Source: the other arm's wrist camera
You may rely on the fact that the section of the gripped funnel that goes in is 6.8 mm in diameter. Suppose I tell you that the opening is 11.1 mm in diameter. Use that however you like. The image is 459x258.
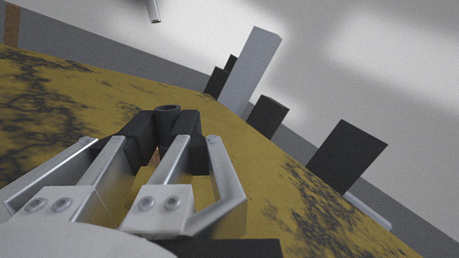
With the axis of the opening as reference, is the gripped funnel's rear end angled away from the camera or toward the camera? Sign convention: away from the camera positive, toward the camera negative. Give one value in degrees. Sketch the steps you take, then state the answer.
If it were straight, the gripped funnel would be seen about 98° from end-on
It's seen about 101° from end-on
Its rear end leans 101 - 98 = 3° away from the camera, so its leading end points toward the camera
So: 3
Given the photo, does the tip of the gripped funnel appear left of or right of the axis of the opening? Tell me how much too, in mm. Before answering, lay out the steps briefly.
Leading end at (156, 22), opening at (167, 107)
Gap along the axis ≈ 47.2 mm
Pushed straight in, it lands at (168, 108)
Its miss has a component of 0.3 px right
Scale that way ≈ 1.67 px/mm
Offset = 0.3 / 1.67 = 0.2 mm
So: Right, 0.2 mm
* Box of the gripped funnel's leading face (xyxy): [150, 20, 161, 23]
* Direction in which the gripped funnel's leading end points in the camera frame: [0.17, 0.92, 0.35]
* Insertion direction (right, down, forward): [0.02, 0.93, 0.36]
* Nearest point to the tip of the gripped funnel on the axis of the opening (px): (155, 22)
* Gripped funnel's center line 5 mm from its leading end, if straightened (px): (154, 11)
